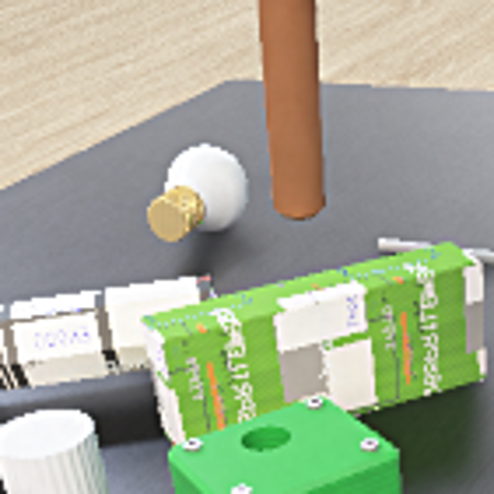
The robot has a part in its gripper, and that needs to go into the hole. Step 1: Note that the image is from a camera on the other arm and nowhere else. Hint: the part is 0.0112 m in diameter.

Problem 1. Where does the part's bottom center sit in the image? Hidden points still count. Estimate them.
(299, 211)

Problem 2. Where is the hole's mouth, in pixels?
(265, 438)

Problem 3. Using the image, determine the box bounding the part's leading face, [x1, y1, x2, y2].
[281, 203, 317, 220]

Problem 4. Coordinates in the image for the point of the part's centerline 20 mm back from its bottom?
(293, 116)

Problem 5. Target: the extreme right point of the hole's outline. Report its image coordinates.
(290, 435)

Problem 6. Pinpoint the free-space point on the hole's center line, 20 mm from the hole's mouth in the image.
(252, 357)

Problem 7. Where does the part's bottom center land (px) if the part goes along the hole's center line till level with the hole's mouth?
(322, 402)

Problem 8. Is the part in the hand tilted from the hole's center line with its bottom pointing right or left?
left

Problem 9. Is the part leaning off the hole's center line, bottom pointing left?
yes

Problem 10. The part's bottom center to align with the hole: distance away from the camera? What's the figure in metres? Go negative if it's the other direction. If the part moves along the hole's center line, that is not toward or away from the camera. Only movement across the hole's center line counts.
-0.0143

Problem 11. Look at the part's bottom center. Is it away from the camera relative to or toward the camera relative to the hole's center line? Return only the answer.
away

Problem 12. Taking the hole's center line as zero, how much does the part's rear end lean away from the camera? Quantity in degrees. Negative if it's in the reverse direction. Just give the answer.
-8

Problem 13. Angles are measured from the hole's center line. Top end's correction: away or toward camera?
away

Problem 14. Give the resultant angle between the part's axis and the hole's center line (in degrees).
8
